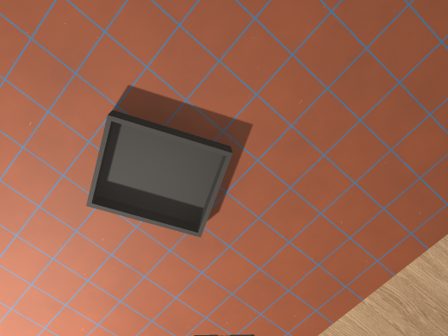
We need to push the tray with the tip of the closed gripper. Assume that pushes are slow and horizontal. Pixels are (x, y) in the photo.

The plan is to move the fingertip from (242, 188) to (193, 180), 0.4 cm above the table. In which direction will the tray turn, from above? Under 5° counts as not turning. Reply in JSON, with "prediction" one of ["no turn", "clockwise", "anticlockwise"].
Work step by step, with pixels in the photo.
In the photo, it goes mostly left.
The center of mass is at (158, 174).
The push's line passes through the center of mass.
Pushing left, through the center of mass, slides it with almost no turn.
Answer: {"prediction": "no turn"}
